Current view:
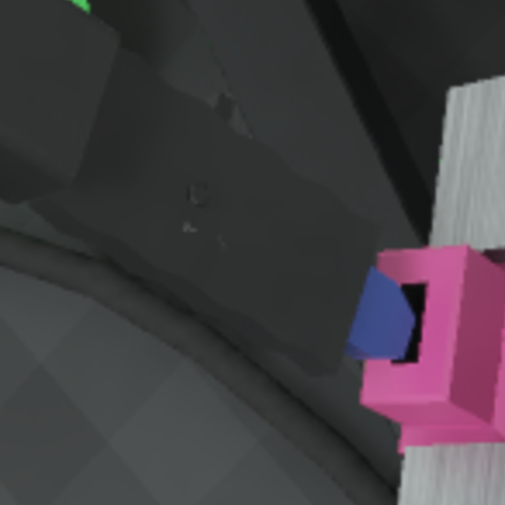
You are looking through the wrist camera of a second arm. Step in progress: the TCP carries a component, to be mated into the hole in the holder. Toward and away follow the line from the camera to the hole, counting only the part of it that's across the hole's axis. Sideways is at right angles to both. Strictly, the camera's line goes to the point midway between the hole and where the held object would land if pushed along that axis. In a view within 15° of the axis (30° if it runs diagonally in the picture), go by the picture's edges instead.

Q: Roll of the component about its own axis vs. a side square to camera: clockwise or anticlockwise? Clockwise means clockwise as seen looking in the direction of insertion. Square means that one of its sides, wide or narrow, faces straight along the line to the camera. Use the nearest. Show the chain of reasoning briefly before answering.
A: Across its tip, its midline runs from x=398, y=358 to x=410, y=320
Square to the camera, that would run from x=394, y=357 to x=415, y=320
So it's rolled about 23° anticlockwise
=> anticlockwise
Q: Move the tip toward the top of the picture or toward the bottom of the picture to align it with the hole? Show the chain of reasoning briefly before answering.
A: Tip at x=404, y=339, hole at x=409, y=323
Gap along the axis ≈ 0.5 mm
Pushed straight in, it lands at x=408, y=341
Its miss has a component of 16.2 px toward the bottom of the picture
Scale that way ≈ 15.93 px/mm
Offset = 16.2 / 15.93 = 1.0 mm
=> up
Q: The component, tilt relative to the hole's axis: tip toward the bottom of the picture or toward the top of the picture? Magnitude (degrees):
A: down, 2°
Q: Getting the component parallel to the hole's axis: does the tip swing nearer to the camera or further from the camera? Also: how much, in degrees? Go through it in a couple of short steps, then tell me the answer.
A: Tip at x=404, y=339
20 mm back along its center line: x=136, y=168
If it were straight, that would be at x=190, y=215
The difference has a component of 85.1 px further from the camera
At about 13.2 px/mm, that's 85.1 / 13.2 = 6.4 mm
Its rear end leans asin(6.4 / 20) = 19° that way, so its tip points nearer to the camera
=> further, 19°
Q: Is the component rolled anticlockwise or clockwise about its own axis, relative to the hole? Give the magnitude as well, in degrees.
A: clockwise, 5°
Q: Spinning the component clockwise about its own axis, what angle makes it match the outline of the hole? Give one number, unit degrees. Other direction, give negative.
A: -5
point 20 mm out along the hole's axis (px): x=198, y=196
